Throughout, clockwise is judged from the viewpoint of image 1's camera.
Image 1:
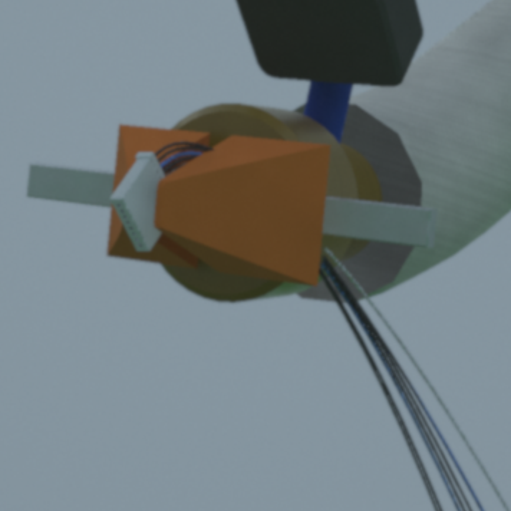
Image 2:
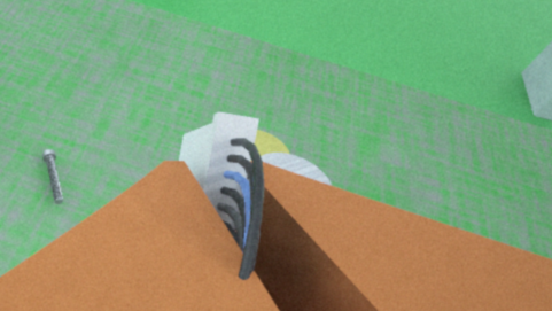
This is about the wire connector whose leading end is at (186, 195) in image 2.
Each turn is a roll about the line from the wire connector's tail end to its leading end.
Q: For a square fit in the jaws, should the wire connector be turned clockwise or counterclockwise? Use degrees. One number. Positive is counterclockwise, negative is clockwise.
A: -9.5
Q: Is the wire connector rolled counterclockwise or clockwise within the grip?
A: Counterclockwise
